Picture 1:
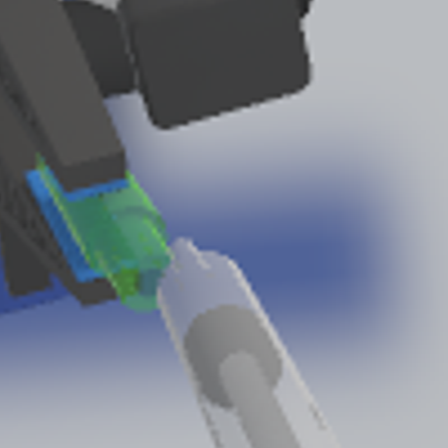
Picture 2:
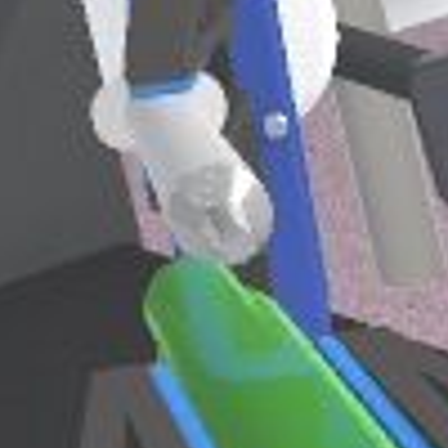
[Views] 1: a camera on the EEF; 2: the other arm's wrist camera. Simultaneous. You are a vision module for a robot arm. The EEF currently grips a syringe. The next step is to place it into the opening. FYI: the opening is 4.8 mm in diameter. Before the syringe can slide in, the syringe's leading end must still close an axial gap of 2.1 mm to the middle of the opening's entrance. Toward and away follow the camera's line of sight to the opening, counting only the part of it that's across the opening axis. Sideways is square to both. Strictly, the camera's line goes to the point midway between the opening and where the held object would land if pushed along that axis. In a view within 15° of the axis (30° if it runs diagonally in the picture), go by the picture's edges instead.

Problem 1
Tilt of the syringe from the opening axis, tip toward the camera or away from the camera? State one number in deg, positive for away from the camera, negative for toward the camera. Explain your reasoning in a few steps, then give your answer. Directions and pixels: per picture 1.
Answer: If it were straight, the syringe would be seen about 38° from end-on
It's seen about 27° from end-on
Its rear end leans 38 - 27 = 11° toward the camera, so its tip points away from the camera
Answer: 11
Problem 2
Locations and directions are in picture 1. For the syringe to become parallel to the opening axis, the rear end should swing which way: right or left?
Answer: Right
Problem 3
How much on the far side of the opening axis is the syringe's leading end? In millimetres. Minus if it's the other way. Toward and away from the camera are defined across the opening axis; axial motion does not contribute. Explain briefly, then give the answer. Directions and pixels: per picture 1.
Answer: Picture 1: tip at (181, 250), opening at (150, 282)
Picture 2: tip at (237, 245), opening at (192, 302)
Let g be the gap along the axis, d the offset away from picture 1's camera, and s the offset to the right in picture 1
s ≈ 5.8 mm
In picture 1 it looks -1.6 mm out along the axis: 0.62 g + 0.79 d - 0.02 s = -1.6
In picture 2 it looks 6.6 mm across the axis (right is positive): -0.67 d + 0.74 s = 6.6
Solving: g = 2.0 mm, d = -3.4 mm
Answer: -3.4
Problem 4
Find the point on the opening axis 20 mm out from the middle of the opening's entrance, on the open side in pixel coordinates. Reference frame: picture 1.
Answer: (203, 369)
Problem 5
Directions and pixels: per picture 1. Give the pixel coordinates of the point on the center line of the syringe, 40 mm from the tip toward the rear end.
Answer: (257, 409)
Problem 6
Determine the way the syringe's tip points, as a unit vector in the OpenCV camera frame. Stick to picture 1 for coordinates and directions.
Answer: [-0.10, -0.36, 0.93]
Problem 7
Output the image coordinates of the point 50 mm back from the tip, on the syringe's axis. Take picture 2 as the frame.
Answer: (182, 151)
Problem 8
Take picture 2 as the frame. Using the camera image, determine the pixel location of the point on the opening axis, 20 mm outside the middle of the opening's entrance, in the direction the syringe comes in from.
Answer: (143, 227)
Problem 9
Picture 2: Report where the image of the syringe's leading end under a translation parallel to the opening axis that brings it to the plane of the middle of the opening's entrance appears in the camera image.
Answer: (244, 253)
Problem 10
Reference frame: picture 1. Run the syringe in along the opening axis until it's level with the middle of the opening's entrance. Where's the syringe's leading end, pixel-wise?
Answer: (175, 242)
